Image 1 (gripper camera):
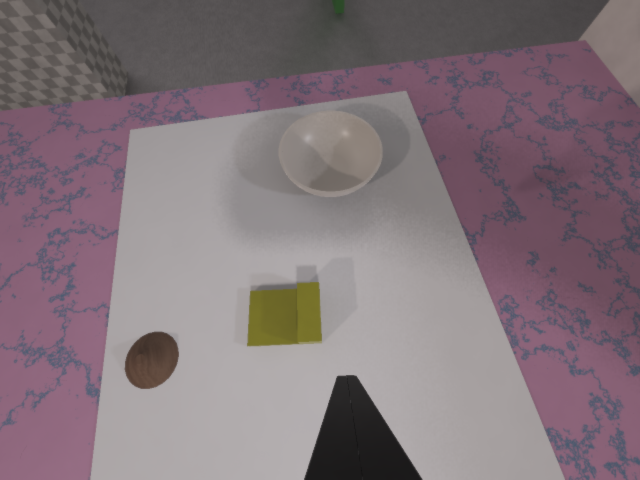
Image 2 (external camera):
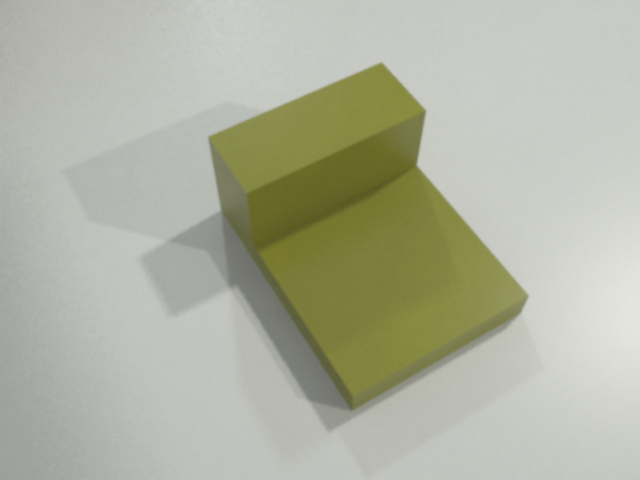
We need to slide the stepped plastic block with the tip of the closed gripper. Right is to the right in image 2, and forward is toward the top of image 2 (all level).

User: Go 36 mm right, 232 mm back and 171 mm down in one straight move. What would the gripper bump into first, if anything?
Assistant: Nothing
